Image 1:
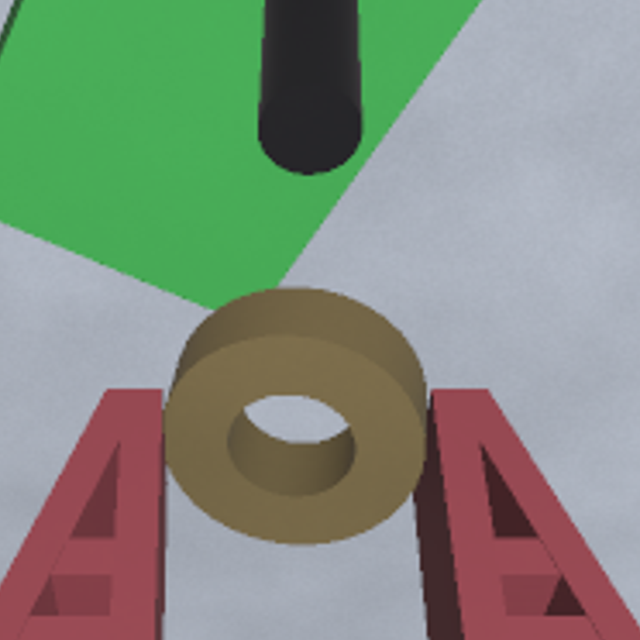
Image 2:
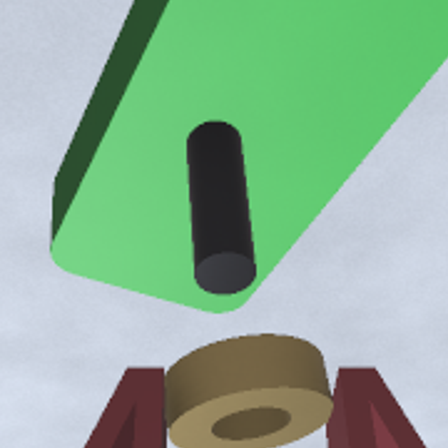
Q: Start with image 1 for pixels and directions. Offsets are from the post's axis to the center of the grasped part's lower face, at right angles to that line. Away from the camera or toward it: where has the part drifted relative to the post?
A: Away from it
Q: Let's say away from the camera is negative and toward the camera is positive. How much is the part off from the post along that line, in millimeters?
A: -9.8 mm
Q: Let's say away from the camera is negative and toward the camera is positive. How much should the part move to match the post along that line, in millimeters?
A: +9.8 mm
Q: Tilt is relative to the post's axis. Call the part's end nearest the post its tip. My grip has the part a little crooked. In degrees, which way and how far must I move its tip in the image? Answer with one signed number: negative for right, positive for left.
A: 5°
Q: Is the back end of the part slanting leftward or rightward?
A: It slants leftward.
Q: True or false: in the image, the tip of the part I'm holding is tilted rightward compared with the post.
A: True
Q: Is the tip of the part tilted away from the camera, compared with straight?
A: Yes
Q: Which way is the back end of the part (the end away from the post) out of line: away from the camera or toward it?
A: Toward it
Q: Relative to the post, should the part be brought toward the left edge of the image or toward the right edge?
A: It should be brought toward the right edge.
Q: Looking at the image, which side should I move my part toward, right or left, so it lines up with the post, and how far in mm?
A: Right, 0.7 mm
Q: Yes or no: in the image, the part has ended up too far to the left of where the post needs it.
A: Yes
